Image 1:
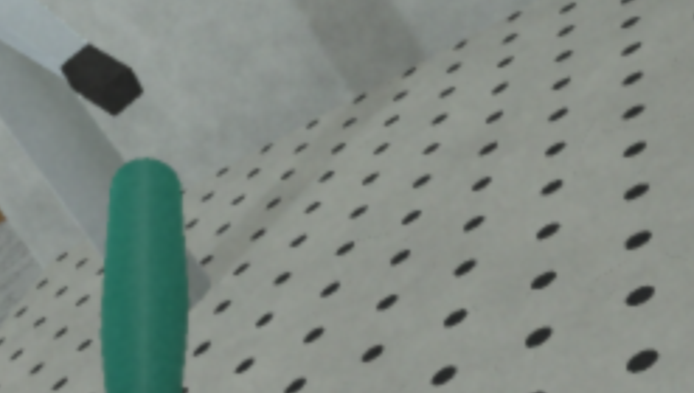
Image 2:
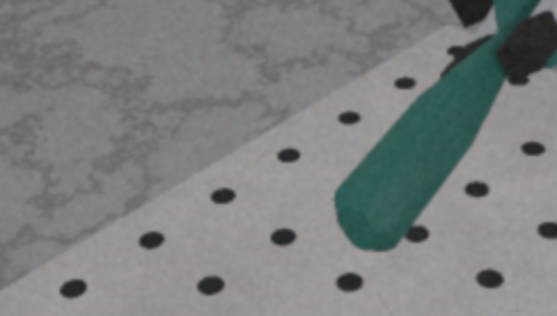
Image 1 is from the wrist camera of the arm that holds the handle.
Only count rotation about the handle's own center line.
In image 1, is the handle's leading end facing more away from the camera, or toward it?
away
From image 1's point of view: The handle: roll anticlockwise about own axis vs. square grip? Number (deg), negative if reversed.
-3
